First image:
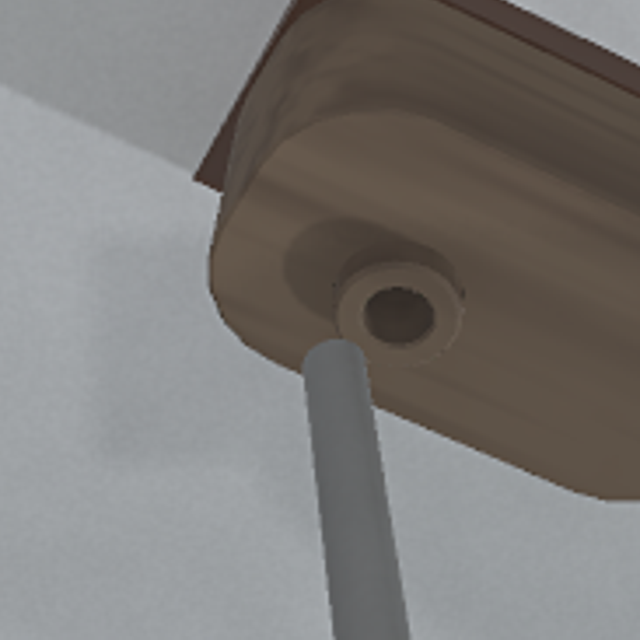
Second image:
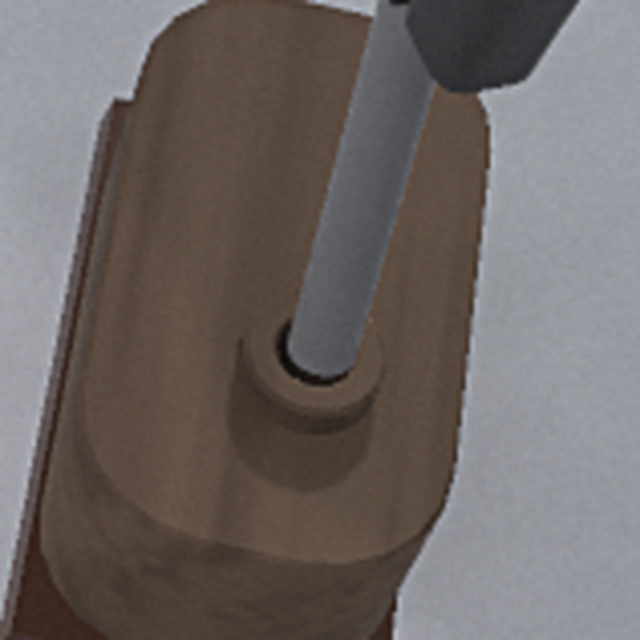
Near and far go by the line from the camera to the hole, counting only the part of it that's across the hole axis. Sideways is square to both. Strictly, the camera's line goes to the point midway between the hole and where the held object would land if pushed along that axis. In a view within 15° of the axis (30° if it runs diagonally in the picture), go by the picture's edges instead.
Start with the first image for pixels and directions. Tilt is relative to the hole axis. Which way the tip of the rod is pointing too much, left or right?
It points too much to the left.

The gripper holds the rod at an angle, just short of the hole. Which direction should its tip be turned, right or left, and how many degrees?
Right, 10 degrees

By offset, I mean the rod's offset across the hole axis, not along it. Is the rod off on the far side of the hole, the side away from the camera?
No

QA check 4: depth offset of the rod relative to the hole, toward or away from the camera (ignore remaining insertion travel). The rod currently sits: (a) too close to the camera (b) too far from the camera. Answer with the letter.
a

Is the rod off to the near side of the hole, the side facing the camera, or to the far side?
near

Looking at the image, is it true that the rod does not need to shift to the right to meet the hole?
No
